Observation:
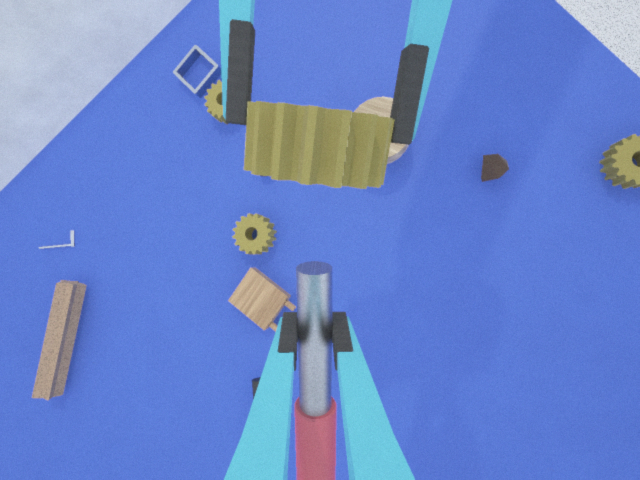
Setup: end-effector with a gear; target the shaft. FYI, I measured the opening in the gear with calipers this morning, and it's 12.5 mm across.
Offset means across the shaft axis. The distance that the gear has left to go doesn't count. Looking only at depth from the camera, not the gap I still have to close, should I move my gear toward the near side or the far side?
Toward the far side.
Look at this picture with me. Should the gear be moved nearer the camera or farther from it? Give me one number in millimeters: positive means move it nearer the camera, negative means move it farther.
-5.1 mm
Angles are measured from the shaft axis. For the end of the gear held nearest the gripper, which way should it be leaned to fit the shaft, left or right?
left
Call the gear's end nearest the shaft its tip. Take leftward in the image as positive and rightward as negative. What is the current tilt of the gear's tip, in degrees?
7°
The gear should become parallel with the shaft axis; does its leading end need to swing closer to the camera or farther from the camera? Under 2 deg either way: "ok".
ok
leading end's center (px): (313, 175)
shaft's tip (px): (314, 267)
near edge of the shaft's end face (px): (314, 275)
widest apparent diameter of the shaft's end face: 37 px
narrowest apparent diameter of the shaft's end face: 14 px
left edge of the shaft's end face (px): (296, 267)
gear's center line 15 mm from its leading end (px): (320, 118)
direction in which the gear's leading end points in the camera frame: [-0.11, 0.95, 0.28]
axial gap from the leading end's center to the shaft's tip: 29.3 mm
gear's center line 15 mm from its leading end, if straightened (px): (313, 118)
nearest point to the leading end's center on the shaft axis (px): (313, 173)
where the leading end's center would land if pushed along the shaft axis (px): (314, 274)
